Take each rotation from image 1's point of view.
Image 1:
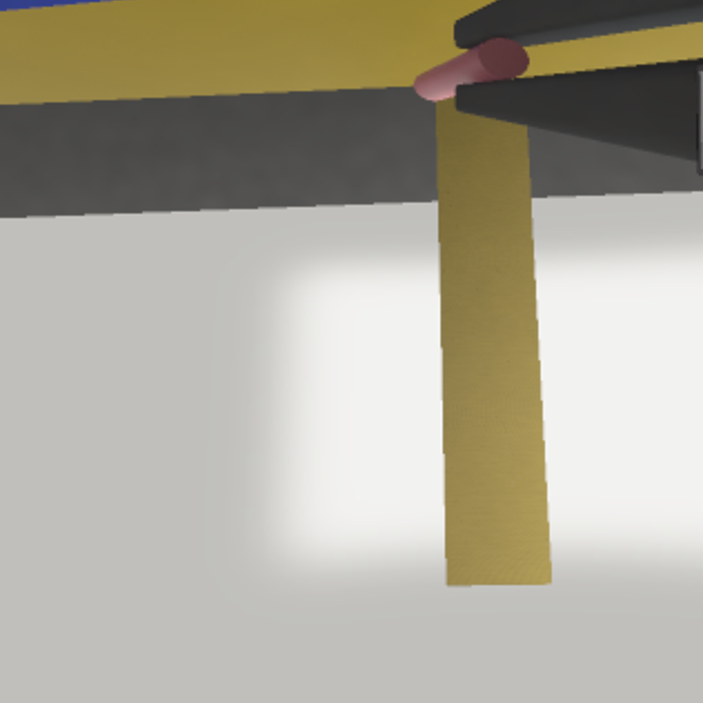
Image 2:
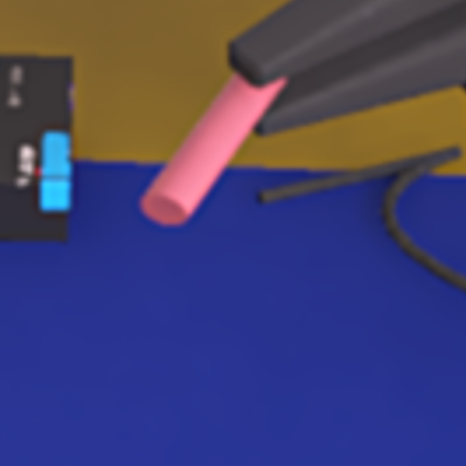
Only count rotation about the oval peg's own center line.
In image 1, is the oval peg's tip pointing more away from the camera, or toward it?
Away

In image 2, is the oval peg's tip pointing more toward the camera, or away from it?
Toward
